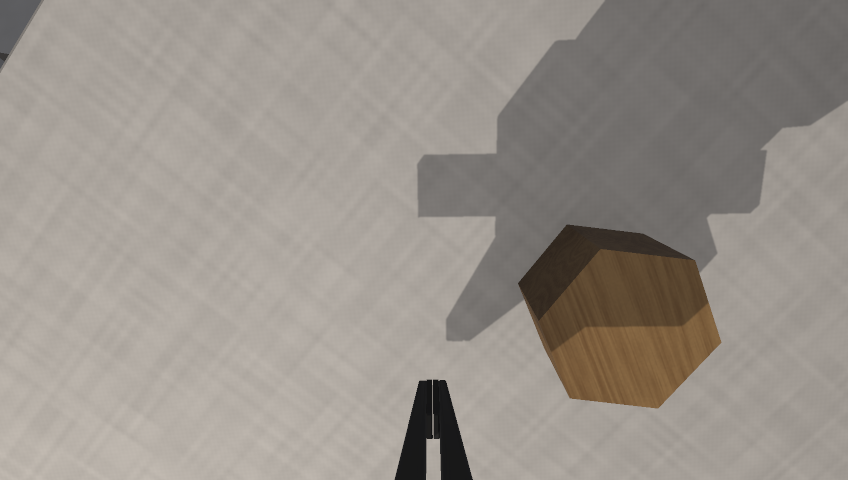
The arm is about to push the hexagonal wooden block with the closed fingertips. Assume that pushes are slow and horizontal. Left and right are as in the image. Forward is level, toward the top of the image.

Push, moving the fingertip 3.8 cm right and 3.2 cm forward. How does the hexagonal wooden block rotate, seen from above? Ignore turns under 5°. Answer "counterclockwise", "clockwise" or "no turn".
clockwise

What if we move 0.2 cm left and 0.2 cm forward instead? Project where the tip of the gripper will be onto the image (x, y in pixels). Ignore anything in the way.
[426, 383]

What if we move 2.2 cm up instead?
[433, 435]
